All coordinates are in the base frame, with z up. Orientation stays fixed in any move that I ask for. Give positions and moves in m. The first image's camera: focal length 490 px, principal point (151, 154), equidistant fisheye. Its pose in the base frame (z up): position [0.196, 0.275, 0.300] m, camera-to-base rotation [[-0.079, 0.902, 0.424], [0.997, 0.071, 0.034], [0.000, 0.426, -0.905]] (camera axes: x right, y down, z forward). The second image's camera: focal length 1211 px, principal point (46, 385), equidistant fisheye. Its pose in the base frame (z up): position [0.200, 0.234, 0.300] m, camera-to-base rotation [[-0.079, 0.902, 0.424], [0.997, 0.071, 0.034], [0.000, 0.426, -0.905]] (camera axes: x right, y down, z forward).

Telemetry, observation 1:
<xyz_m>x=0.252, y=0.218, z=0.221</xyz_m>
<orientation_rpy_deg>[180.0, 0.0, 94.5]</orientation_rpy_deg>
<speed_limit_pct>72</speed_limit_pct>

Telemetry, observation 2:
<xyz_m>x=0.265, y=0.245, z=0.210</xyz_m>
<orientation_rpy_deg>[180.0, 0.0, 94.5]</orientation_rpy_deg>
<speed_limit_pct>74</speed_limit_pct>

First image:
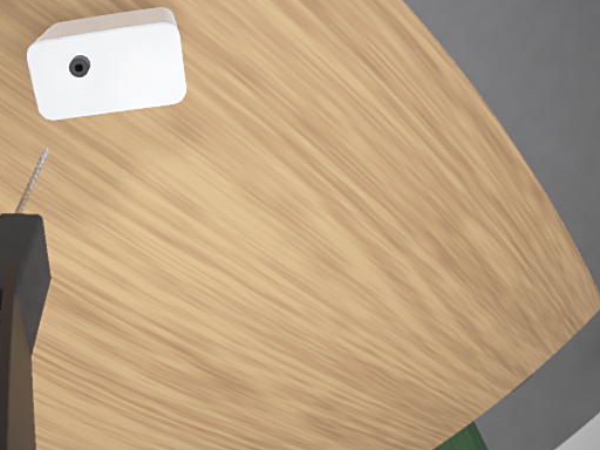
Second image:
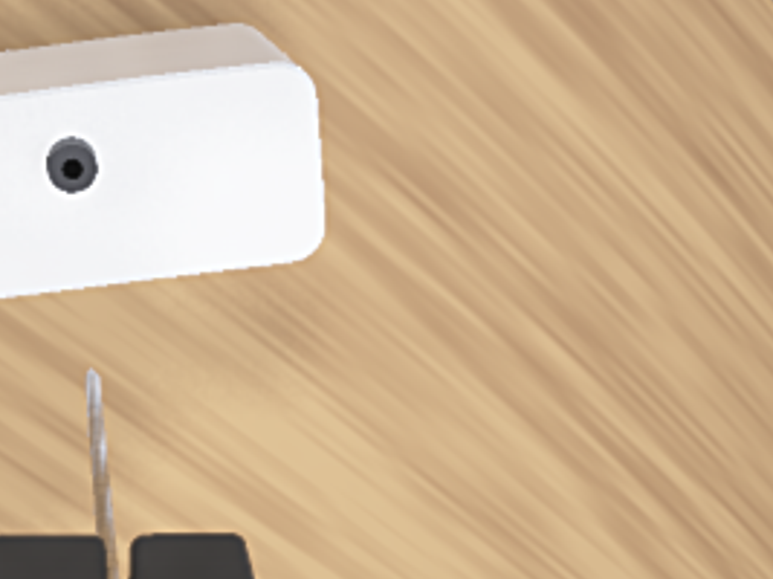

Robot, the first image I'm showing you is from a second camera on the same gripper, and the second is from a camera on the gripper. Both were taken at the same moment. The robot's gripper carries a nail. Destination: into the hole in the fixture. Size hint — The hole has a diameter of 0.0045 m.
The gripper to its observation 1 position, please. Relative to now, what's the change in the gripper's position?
x=-0.013, y=-0.027, z=0.011
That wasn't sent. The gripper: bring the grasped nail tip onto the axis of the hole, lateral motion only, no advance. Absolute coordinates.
x=0.260, y=0.244, z=0.210
